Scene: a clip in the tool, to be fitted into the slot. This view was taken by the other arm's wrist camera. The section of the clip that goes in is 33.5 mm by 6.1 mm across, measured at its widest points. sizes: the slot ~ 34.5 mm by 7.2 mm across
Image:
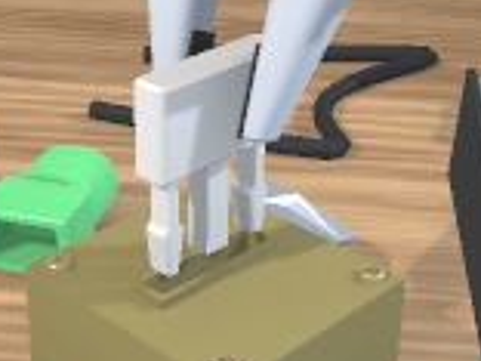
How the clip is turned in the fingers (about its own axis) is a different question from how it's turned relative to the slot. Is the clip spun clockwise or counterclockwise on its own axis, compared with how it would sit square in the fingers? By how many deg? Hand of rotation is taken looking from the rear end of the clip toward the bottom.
20 deg clockwise
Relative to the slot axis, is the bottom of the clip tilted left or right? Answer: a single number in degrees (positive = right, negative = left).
0
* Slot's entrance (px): [207, 259]
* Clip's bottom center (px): [207, 246]
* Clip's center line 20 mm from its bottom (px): [209, 168]
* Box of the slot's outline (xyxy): [140, 226, 269, 295]
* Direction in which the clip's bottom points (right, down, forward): [-0.02, 0.90, 0.44]
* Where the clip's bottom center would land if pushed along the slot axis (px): [207, 259]
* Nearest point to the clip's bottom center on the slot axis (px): [207, 246]
